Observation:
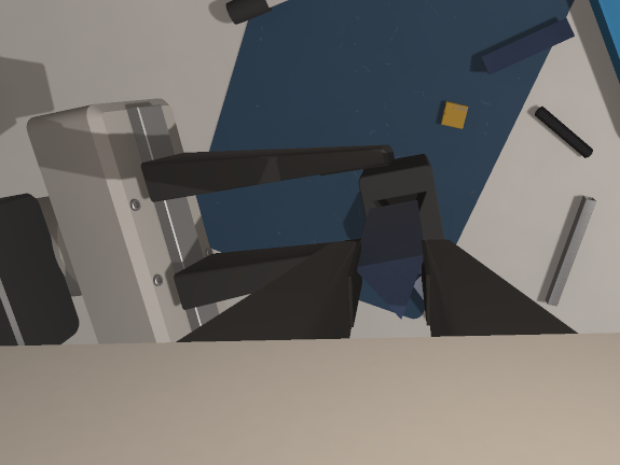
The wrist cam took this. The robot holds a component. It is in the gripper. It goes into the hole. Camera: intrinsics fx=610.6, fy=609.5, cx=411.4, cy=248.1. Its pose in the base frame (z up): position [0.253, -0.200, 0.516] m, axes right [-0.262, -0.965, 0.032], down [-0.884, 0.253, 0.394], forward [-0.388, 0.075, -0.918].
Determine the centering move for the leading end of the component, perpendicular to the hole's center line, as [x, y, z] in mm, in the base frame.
[-1.9, -1.6, 0.3]
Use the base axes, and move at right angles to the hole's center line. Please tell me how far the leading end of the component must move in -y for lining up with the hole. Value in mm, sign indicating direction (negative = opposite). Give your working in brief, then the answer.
Move right ≈ 2.1 mm, along [-0.26, -0.96, 0.01]
Move down in the image ≈ 1.5 mm, along [-0.95, 0.26, 0.15]
y: 2.1 × -0.96 + 1.5 × 0.26 = -1.6 mm
So: 1.6
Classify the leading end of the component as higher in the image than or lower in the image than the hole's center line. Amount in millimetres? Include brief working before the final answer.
Tip at [396, 217], hole at [402, 212]
Gap along the axis ≈ 18.1 mm
Pushed straight in, it lands at [396, 208]
Its miss has a component of 3.9 px up in the image
Scale that way ≈ 2.65 px/mm
Offset = 3.9 / 2.65 = 1.5 mm
So: 1.5 mm higher
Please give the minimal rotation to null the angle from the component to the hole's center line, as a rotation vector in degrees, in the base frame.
[0, 0, 0]
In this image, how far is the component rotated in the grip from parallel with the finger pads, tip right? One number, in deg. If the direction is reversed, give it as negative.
0
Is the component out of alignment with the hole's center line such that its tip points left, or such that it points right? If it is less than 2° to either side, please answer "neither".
neither
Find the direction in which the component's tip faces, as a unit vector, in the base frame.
[-0.15, 0.03, -0.99]
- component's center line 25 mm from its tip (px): [395, 234]
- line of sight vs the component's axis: 12°
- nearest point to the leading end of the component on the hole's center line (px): [402, 222]
